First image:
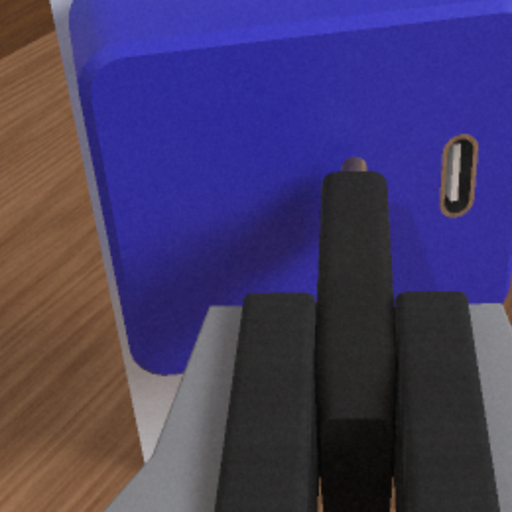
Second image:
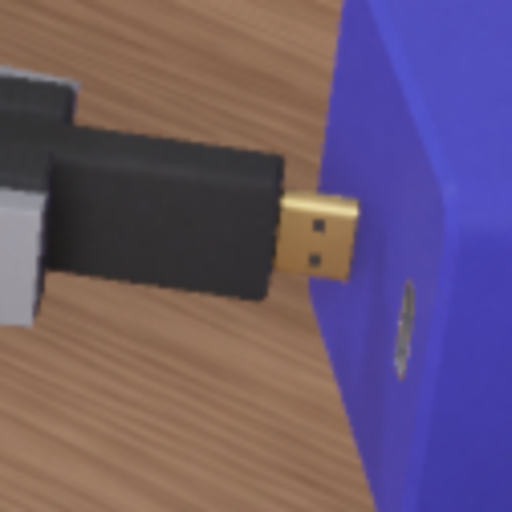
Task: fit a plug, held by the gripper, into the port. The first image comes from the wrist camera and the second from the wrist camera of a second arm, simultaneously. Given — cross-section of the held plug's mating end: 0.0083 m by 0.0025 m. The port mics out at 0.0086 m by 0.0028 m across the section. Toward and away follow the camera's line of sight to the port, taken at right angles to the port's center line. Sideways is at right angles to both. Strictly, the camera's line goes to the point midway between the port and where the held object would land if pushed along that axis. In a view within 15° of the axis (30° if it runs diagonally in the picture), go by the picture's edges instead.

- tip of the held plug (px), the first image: (354,193)
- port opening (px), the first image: (458,176)
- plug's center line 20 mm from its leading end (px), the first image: (355,311)
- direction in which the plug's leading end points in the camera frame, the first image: [0.01, -0.66, 0.75]
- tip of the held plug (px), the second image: (355,240)
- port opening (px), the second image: (405,329)
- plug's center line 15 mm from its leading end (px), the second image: (186,216)
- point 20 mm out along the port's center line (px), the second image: (172,330)
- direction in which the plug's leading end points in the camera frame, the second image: [0.98, 0.14, -0.11]
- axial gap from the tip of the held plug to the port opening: 2.1 mm
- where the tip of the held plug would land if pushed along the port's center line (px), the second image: (379,240)
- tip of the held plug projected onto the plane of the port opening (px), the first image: (348,183)
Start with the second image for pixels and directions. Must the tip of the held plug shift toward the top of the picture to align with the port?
no
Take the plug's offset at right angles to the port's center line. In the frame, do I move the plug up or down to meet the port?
down
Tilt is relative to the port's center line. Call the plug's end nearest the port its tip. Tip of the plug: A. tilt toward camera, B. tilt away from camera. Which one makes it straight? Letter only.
B
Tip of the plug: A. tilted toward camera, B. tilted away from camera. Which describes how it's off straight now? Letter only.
A
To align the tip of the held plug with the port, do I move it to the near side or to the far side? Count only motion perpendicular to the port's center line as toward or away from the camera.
near side
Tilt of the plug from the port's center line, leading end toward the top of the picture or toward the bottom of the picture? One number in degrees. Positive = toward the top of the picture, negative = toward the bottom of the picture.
-9
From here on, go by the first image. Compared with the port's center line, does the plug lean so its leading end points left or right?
right
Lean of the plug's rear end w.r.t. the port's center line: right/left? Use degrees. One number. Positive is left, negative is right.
13
